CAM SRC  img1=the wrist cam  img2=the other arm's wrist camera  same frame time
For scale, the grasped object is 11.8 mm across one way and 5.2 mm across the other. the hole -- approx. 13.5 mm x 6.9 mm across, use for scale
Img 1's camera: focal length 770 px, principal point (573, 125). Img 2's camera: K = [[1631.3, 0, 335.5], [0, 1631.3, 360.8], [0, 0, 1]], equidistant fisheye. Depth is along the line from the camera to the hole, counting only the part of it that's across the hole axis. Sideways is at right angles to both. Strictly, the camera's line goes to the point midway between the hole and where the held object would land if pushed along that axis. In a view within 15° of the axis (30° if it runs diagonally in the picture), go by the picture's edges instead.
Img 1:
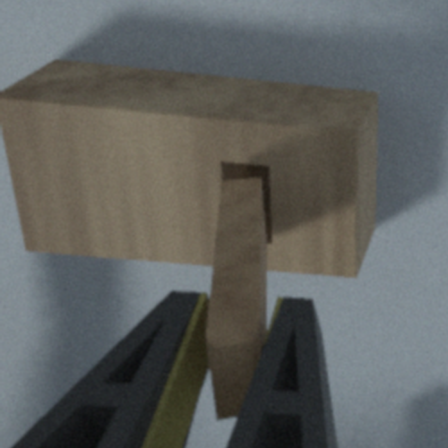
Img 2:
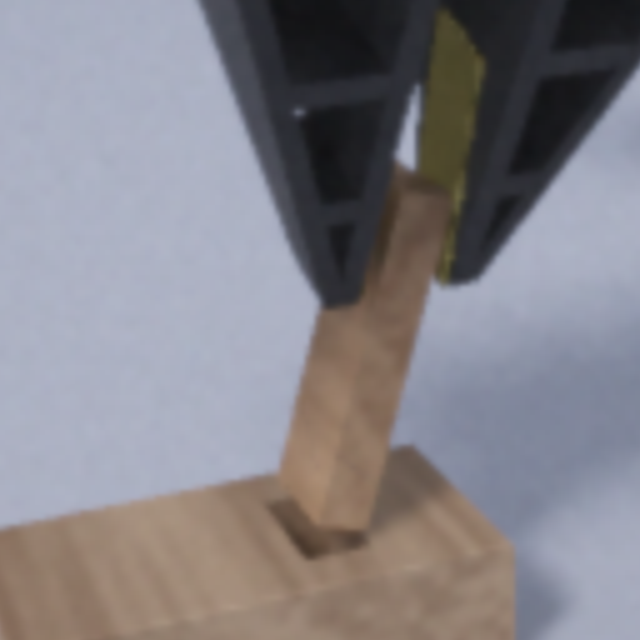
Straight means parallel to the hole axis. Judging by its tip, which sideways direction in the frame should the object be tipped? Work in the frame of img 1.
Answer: Right
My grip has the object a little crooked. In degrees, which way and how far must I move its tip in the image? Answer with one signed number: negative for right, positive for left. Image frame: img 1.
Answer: -15°
